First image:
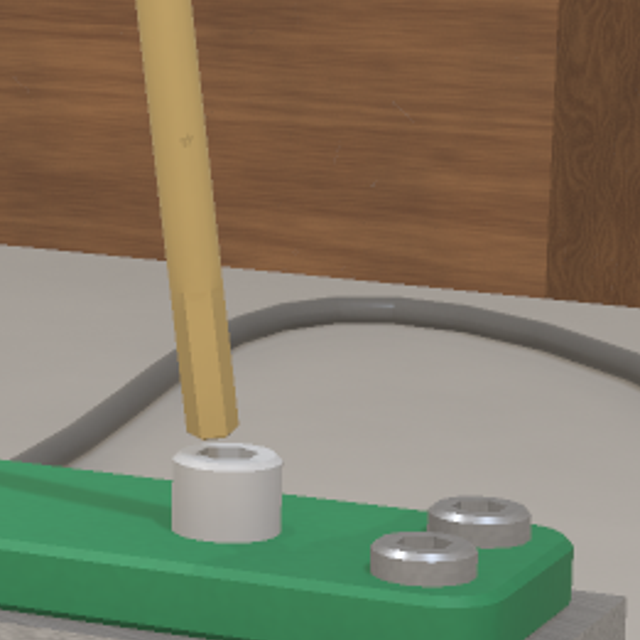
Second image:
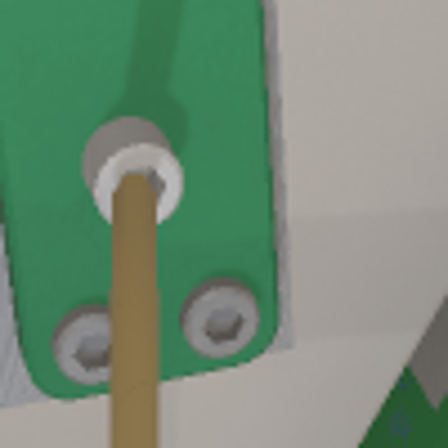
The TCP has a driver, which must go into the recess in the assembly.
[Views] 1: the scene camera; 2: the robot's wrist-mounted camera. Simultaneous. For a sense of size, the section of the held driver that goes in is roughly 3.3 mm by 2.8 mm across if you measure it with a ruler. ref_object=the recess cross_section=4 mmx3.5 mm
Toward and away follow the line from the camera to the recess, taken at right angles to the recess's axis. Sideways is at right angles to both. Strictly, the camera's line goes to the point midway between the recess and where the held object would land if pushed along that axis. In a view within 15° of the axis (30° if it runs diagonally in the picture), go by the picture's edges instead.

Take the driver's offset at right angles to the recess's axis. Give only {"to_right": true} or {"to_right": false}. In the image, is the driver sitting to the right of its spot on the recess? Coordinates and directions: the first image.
{"to_right": false}

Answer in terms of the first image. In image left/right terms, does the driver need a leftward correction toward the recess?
No

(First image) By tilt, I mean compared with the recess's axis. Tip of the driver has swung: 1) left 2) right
2

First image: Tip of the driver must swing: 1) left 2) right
1

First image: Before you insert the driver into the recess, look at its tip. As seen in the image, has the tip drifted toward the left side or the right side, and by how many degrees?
The right side, 7.4 degrees

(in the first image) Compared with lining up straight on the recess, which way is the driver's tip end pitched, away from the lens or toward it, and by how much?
Away from the lens, 11.0°
